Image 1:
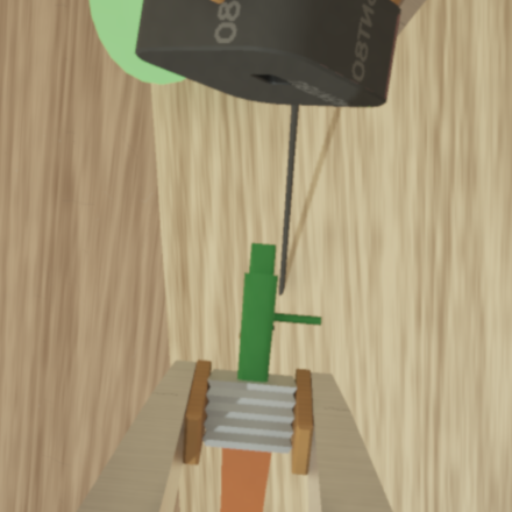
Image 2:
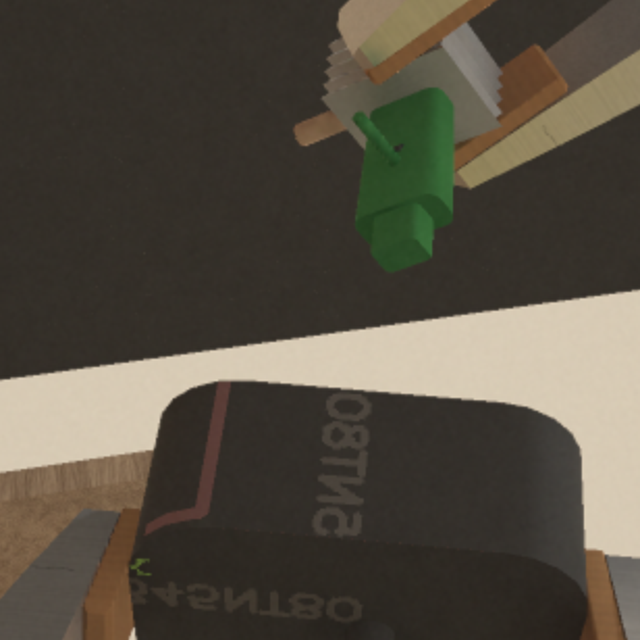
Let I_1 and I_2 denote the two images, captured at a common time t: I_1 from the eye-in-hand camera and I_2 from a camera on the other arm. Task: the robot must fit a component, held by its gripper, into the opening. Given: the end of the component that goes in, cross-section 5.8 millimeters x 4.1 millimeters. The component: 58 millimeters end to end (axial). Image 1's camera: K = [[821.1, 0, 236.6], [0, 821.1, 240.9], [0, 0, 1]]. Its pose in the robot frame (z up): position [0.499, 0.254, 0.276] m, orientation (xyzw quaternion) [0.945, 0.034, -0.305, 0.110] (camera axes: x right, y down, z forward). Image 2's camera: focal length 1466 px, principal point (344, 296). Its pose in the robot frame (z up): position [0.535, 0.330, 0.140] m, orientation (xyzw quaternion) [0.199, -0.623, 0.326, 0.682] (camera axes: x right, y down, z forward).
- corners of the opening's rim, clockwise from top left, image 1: (248, 74), (271, 74), (293, 84), (270, 84)
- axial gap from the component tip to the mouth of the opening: 27.0 mm
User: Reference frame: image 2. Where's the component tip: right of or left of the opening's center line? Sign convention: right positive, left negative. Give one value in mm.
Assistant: +0.2
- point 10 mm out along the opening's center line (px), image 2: (387, 403)
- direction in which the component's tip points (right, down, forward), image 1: [0.08, -1.00, 0.05]
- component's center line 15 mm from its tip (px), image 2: (408, 153)
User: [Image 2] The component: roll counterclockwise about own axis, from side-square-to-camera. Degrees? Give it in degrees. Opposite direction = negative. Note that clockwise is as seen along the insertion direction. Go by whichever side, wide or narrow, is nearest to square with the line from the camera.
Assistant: -34
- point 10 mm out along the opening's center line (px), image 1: (261, 139)
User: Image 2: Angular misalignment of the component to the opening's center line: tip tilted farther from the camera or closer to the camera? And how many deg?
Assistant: 5 deg farther
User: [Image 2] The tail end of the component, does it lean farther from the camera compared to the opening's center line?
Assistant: no
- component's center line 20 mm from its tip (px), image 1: (253, 368)
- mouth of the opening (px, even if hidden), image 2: (381, 485)
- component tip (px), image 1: (263, 244)
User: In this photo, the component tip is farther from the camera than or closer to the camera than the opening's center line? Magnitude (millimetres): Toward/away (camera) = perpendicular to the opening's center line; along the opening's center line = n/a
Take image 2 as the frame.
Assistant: 3.8 mm closer
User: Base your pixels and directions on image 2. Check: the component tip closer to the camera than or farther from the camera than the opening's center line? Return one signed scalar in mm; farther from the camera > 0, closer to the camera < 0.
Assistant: -3.8
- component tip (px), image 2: (401, 255)
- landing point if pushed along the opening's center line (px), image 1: (290, 79)
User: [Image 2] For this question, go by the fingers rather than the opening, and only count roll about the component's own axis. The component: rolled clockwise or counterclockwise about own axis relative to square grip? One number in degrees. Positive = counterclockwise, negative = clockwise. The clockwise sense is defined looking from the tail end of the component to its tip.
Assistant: 0
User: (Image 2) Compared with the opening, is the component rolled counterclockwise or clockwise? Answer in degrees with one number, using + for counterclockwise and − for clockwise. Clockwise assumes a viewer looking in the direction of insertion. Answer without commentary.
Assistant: -34
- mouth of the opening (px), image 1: (271, 79)
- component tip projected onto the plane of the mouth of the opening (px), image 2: (386, 460)
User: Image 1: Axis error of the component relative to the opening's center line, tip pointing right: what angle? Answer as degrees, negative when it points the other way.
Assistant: -4
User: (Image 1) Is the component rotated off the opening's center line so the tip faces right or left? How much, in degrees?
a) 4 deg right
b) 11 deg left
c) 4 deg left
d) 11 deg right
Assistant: c
